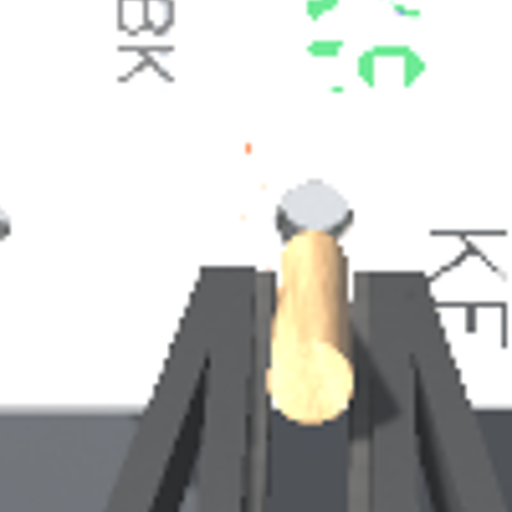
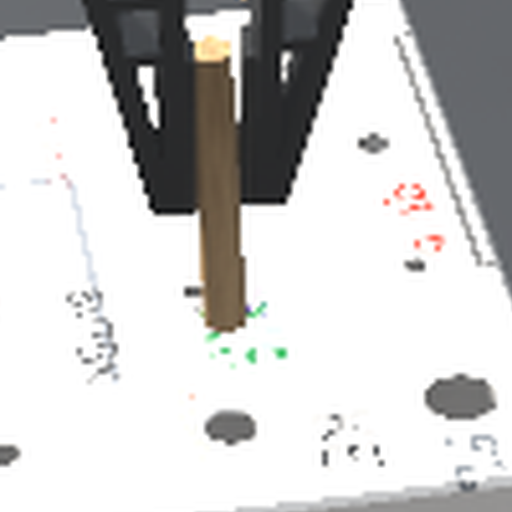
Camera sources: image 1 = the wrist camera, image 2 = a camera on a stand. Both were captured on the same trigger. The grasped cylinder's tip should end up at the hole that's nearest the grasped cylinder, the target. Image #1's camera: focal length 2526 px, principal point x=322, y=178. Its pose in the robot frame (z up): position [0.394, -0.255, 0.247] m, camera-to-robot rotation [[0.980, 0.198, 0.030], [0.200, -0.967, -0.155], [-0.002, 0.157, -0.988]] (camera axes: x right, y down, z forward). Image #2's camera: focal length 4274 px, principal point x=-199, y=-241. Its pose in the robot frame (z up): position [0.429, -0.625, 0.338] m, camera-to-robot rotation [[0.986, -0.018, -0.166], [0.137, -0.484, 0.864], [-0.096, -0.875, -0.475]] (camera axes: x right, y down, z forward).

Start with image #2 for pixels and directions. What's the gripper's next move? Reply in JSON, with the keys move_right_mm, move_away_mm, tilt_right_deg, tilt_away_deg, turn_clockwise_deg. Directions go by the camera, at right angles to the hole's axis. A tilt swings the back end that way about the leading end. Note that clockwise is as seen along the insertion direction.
{"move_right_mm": 0.0, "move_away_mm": 0.4, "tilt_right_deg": 0, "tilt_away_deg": 0, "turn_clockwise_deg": 0}
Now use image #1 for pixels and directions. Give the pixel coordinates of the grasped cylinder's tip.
x=313, y=264
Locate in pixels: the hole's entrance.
x=315, y=222
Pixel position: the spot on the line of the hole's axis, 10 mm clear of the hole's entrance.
x=314, y=249
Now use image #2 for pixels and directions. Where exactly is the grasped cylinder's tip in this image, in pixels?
x=225, y=319
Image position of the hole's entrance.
x=232, y=425
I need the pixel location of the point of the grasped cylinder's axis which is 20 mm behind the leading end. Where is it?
x=215, y=149
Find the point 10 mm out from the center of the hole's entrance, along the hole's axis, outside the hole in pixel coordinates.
x=227, y=344
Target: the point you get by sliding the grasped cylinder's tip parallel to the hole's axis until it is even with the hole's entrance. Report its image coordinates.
x=232, y=427
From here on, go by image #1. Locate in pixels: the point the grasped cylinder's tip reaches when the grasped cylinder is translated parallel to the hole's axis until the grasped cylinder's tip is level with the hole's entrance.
x=314, y=227
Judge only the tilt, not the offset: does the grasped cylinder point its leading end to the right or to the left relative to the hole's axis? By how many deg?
0 deg
